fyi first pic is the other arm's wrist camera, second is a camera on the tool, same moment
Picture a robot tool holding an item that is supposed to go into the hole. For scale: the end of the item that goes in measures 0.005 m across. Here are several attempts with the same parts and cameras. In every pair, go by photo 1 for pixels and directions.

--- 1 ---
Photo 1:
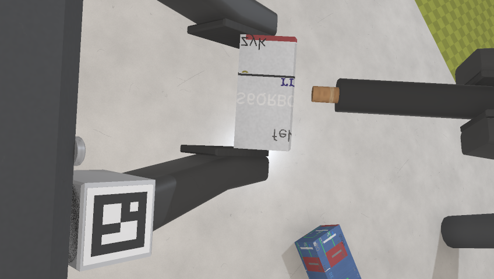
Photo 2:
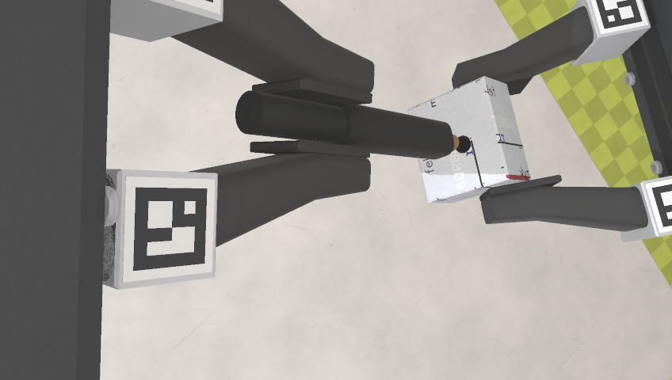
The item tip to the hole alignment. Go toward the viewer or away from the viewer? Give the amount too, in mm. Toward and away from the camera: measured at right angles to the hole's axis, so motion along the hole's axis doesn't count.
0 mm
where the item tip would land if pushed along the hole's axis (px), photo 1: (291, 92)
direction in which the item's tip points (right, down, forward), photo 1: [-1.00, -0.06, 0.04]

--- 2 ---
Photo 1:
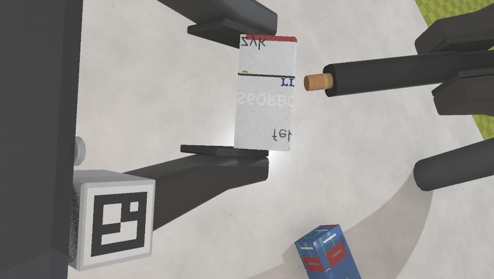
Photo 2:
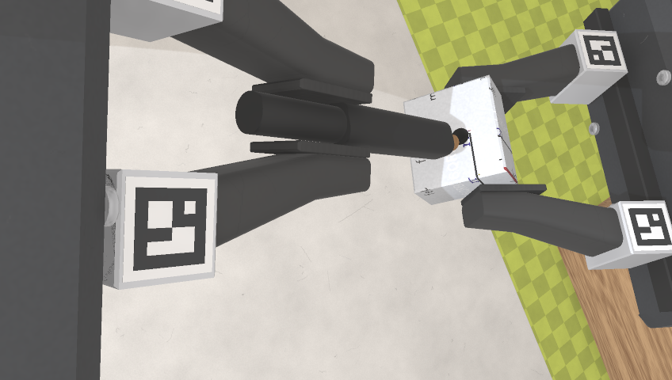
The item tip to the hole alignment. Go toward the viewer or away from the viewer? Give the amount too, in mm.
2 mm toward
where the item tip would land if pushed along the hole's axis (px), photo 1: (292, 82)
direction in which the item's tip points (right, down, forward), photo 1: [-0.97, 0.14, -0.21]

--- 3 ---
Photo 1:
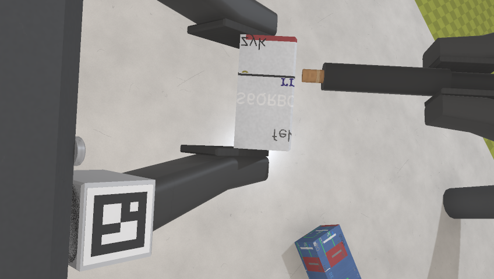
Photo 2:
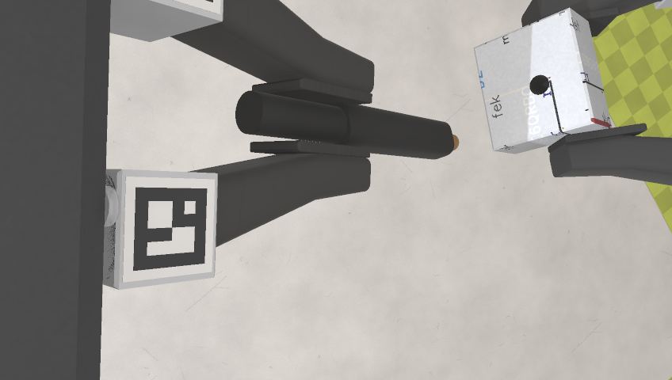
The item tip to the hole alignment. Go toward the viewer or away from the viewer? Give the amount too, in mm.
28 mm toward
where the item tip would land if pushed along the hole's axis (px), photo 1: (288, 74)
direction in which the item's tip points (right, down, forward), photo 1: [-1.00, -0.06, 0.04]
